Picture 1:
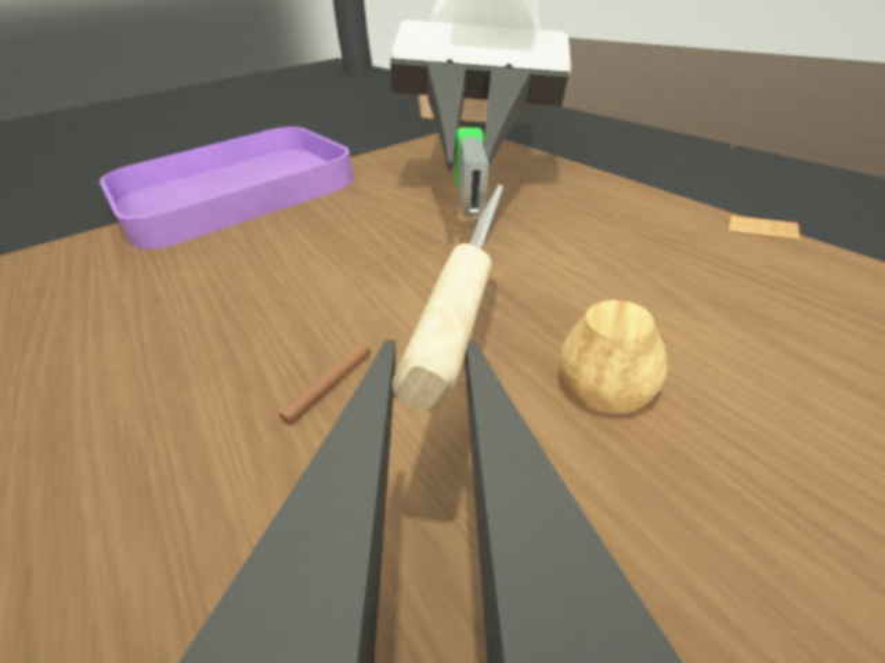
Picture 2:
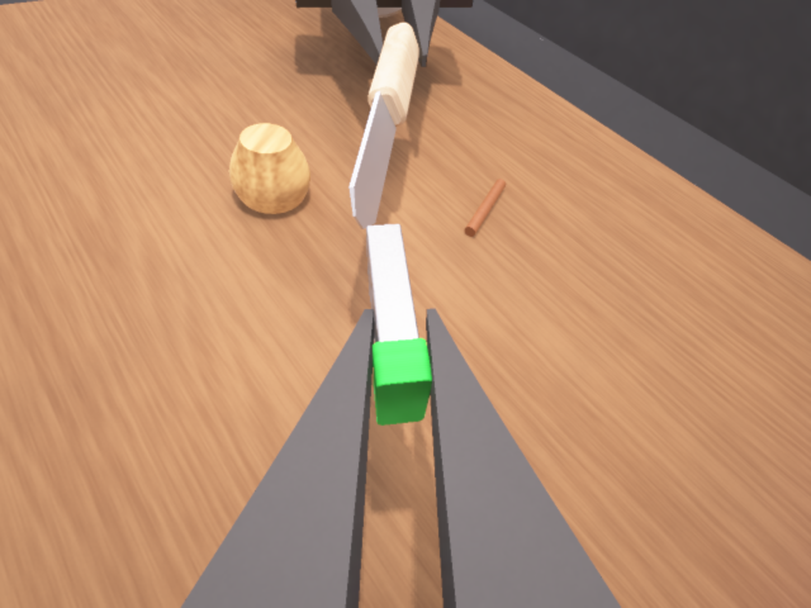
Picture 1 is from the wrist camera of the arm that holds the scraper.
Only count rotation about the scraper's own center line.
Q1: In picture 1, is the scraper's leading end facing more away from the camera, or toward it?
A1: Away

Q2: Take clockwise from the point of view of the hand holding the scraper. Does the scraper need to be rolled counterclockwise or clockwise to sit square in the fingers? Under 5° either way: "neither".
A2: Counterclockwise

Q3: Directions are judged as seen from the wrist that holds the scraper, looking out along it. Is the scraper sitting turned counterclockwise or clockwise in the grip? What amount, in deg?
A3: Clockwise, 24.3°

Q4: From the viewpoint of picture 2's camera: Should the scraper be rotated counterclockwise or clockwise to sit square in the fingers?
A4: Clockwise
